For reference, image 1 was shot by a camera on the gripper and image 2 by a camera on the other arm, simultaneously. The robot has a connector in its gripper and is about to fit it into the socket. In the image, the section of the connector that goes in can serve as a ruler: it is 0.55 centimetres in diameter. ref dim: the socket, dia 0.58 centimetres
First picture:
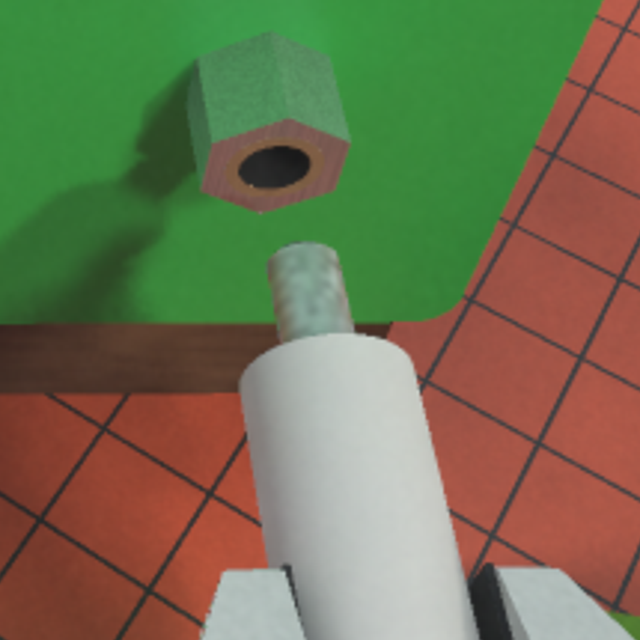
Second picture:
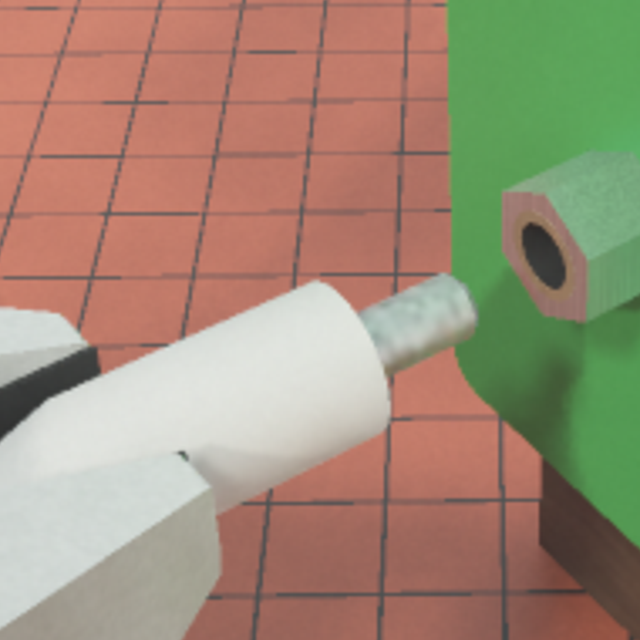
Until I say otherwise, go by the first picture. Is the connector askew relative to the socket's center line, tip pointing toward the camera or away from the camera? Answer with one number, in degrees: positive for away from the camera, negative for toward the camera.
0.8
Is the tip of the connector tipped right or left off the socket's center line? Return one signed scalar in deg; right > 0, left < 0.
0.4
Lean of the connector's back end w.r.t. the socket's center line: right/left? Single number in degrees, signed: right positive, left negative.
-0.4
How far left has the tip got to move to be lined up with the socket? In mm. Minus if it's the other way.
1
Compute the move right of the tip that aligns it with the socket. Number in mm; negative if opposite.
-1
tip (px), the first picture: [300, 254]
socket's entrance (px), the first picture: [274, 167]
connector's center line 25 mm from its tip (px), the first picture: [362, 563]
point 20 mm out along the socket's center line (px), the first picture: [319, 387]
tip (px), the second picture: [463, 301]
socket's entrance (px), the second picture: [543, 256]
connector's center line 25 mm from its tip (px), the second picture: [178, 437]
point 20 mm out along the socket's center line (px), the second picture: [334, 359]
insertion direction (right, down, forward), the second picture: [0.80, -0.36, 0.48]
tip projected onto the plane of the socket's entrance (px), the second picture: [548, 259]
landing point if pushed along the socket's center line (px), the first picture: [282, 167]
